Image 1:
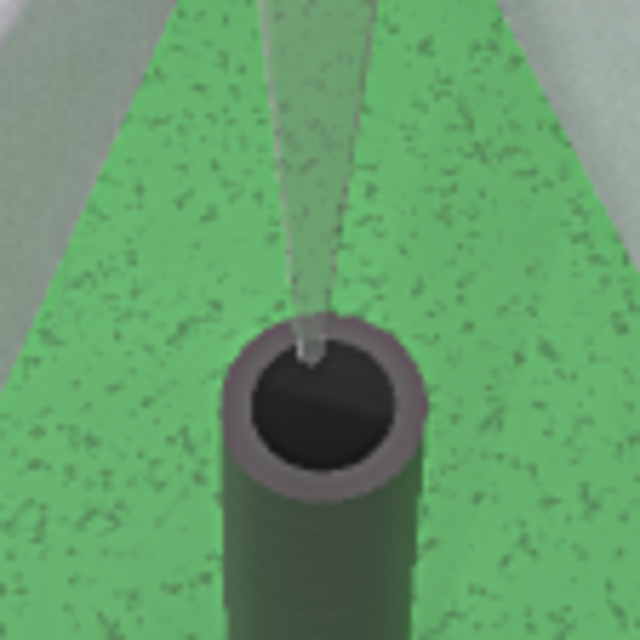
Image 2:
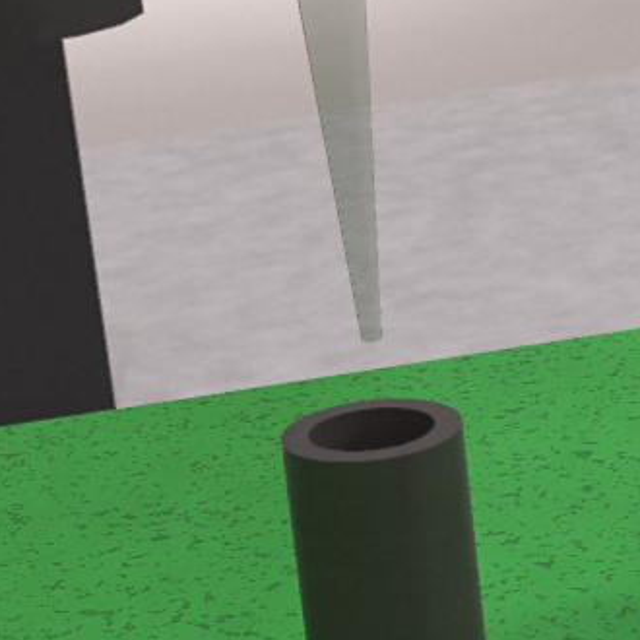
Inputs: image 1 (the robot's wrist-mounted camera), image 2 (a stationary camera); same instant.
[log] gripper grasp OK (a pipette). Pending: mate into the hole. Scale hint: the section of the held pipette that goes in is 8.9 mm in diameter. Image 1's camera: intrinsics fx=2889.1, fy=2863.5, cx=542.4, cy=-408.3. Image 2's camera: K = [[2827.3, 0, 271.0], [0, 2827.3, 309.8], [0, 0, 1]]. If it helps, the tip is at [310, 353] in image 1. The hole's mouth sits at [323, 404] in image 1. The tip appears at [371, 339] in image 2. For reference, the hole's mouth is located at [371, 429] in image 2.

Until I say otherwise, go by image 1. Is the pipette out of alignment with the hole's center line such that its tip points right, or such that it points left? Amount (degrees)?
0.2 degrees left
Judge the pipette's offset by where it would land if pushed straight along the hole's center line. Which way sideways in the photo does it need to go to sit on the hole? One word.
right
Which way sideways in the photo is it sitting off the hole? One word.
left
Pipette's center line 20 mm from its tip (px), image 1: [313, 209]
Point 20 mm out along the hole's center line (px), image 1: [327, 267]
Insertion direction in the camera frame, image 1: [-0.07, 0.69, 0.72]
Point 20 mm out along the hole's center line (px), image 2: [345, 206]
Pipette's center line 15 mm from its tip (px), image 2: [351, 170]
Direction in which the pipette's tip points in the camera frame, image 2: [0.12, 0.95, 0.29]
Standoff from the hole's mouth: 7.9 mm
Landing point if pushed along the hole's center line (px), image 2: [381, 425]
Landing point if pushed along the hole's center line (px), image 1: [309, 405]
